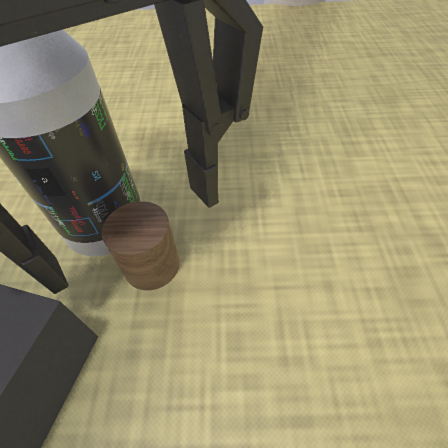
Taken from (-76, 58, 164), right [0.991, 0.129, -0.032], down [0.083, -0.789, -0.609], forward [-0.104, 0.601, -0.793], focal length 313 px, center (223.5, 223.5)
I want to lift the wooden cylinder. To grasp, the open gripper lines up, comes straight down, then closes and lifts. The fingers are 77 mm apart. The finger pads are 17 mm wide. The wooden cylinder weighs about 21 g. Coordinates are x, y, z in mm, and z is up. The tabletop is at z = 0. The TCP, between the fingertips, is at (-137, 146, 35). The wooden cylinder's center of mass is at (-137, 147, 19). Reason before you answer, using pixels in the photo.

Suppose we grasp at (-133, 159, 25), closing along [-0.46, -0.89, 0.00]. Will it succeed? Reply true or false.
Open fingertips: (103, 274) and (196, 183)
Their height above the table: 25 mm
Way in: clear.
The fingers overlap it by 14 mm from their tips.
Width at the pads: 33 mm
Once gripped, the pads press on it head-on.
Weight: about 21 g
Center of mass: (144, 247), 2 mm horizontally from the middle of where it's gripped
The pads can hold that.
Answer: true
